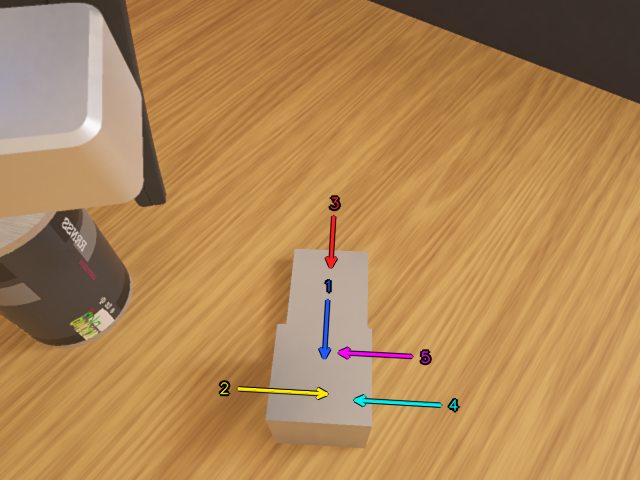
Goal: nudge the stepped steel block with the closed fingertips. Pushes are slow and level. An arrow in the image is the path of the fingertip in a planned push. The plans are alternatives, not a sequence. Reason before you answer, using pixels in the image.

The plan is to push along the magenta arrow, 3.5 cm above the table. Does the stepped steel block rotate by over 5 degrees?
Center of mass: (324, 360)
Path: (411, 356) to (340, 352)
The line of the push goes through the center of mass.
That leaves almost no lever to turn it.
Answer: No

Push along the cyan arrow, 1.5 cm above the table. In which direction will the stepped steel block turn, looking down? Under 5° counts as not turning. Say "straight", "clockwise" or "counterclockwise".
Center of mass: (324, 360)
Path: (440, 405) to (355, 400)
Looking along the push, its line passes 2.1 cm left of the center of mass.
Pushing on the left turns it clockwise.
Answer: clockwise
